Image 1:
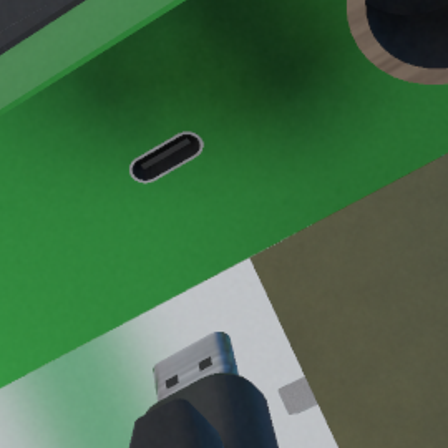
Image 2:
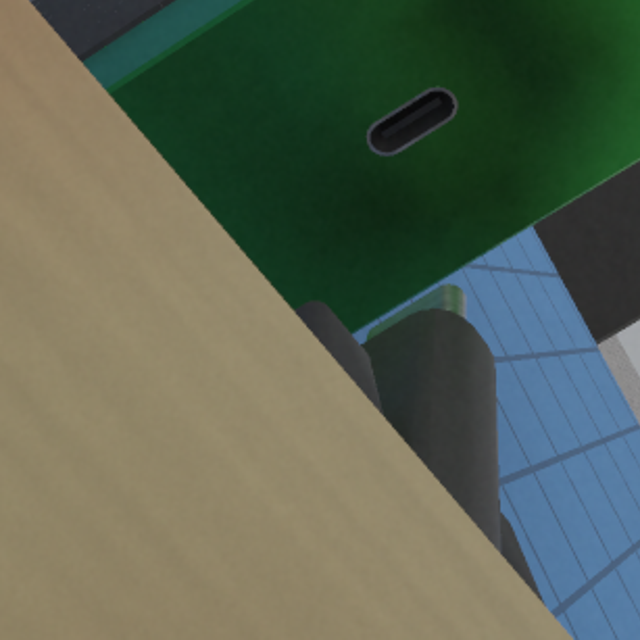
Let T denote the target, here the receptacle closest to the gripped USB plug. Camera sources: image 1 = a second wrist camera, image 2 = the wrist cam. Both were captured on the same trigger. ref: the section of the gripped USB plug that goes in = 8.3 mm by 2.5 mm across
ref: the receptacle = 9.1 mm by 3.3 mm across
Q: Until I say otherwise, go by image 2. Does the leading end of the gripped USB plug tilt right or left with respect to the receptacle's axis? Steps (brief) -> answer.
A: Leading end at [416, 317]
10 mm back along its center line: [410, 399]
If it were straight, that would be at [420, 406]
The difference has a component of 10.1 px left
At about 15.18 px/mm, that's 10.1 / 15.18 = 0.7 mm
Its rear end leans asin(0.7 / 10) = 4° that way, so its leading end points right
Answer: right
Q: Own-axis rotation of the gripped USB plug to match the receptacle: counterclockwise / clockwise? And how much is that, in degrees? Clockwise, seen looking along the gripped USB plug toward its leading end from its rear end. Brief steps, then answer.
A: Across its leading end, its midline runs from [370, 345] to [462, 289]
Matched to the receptacle, that would run from [369, 345] to [463, 290]
So it's rolled about 1° counterclockwise
Answer: clockwise, 1°
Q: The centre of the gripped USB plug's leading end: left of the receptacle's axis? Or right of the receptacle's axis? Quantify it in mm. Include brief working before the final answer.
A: Leading end at [416, 317], receptacle at [411, 121]
Gap along the axis ≈ 32.9 mm
Pushed straight in, it lands at [405, 117]
Its miss has a component of 5.7 px left
Scale that way ≈ 10.4 px/mm
Offset = 5.7 / 10.4 = 0.5 mm
Answer: left, 0.5 mm
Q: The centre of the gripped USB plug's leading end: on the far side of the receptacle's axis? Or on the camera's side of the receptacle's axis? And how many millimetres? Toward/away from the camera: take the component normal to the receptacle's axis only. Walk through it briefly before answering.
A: Image 2: leading end at [416, 317], receptacle at [411, 121]
Image 1: leading end at [191, 353], receptacle at [165, 157]
Let g be the gap along the axis, d the offset away from image 2's camera, and s the offset to the right in image 2
s ≈ -0.6 mm
In image 2 it looks 14.1 mm out along the axis: 0.44 g + 0.9 d = 14.1
In image 1 it looks 18.5 mm out along the axis: 0.55 g - 0.83 d - 0.04 s = 18.5
Solving: g = 32.9 mm, d = -0.4 mm
Answer: camera's side, 0.4 mm
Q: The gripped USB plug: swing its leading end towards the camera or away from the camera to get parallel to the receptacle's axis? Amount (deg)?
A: towards, 3°
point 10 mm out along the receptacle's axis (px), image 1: [170, 206]
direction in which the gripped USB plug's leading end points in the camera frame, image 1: [-0.07, -0.59, 0.81]
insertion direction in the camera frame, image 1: [0.00, -0.54, 0.84]
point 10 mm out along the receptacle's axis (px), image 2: [414, 171]
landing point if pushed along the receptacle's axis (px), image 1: [170, 160]
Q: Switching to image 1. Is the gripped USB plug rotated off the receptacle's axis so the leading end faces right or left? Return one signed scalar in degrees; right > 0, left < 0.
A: -4
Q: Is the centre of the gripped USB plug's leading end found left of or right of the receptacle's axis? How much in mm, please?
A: right, 0.5 mm
